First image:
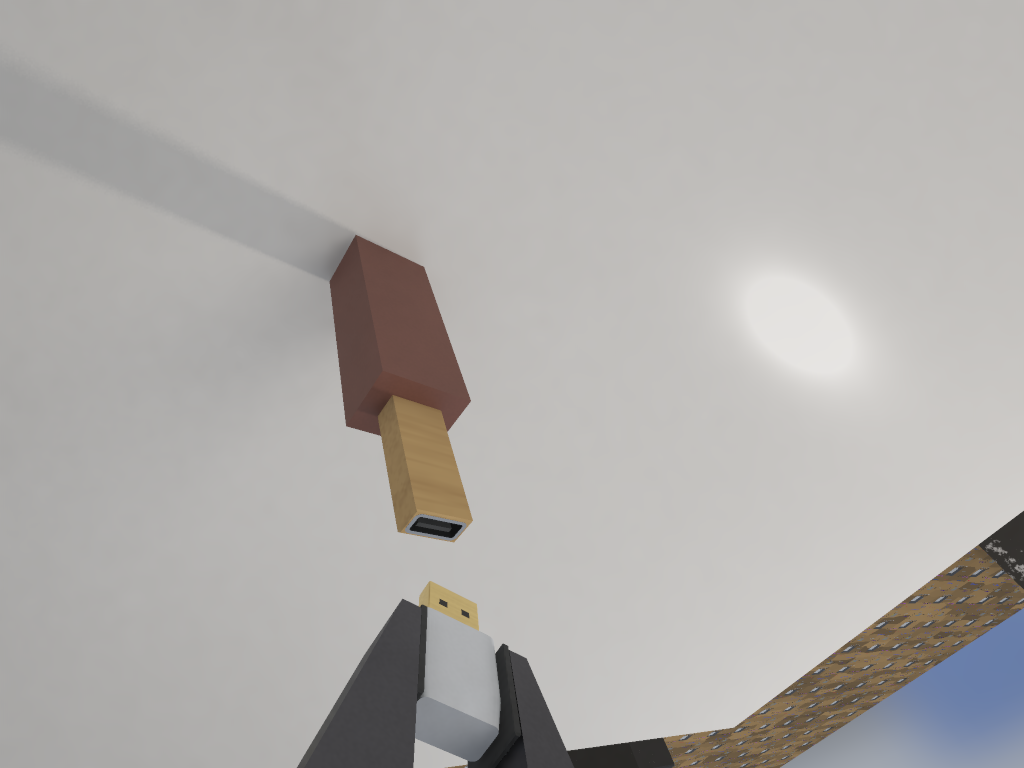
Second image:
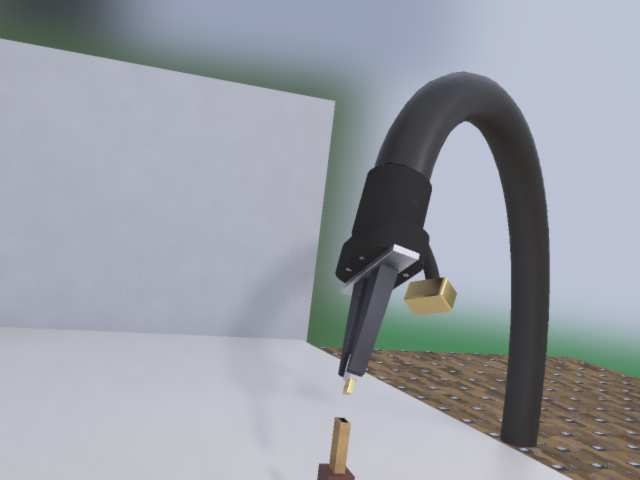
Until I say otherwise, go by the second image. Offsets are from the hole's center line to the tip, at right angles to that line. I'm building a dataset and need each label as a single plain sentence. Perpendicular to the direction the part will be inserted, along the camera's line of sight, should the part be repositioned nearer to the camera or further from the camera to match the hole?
It should be repositioned nearer to the camera.

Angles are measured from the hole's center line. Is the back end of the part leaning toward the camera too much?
No

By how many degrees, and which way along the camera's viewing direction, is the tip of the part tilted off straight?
26° toward the camera

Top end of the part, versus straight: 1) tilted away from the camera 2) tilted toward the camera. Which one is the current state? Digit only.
1

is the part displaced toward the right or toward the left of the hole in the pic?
toward the right

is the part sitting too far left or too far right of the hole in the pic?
too far right

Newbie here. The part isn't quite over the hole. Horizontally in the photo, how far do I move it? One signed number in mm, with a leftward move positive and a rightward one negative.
+1 mm

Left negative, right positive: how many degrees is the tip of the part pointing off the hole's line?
-7°

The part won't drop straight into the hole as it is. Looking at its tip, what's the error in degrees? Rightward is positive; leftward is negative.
-7°

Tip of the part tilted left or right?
Left
